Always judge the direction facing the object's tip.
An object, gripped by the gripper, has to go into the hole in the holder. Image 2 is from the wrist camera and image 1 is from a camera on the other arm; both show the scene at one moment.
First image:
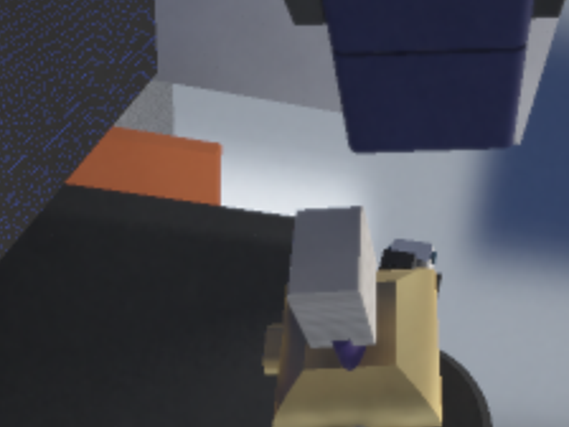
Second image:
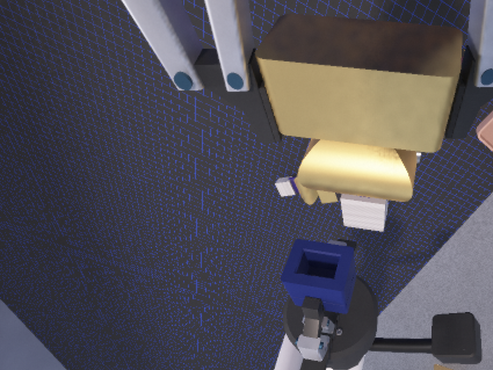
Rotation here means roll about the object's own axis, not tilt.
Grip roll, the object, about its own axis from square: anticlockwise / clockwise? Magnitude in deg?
12 deg anticlockwise
